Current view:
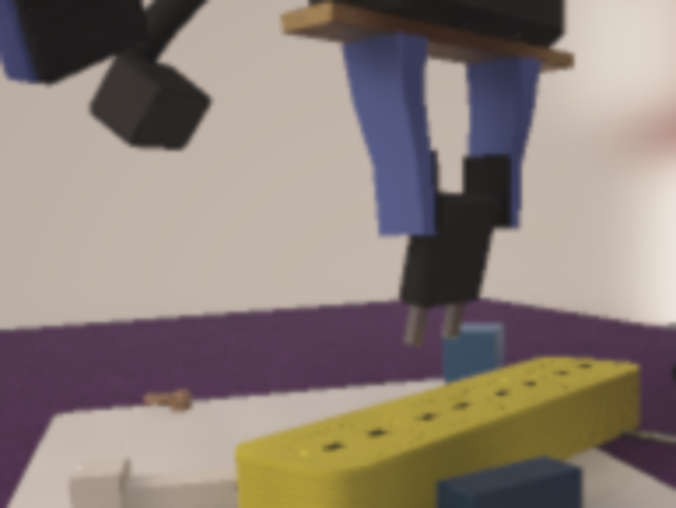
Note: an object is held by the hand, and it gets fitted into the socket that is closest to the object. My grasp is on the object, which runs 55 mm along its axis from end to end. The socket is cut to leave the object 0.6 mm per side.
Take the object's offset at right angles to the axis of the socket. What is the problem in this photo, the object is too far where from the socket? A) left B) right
A
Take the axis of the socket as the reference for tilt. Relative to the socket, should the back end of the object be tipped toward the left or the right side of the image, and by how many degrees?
Toward the left side, 12 degrees
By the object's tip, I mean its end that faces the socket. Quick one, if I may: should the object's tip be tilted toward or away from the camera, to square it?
Toward
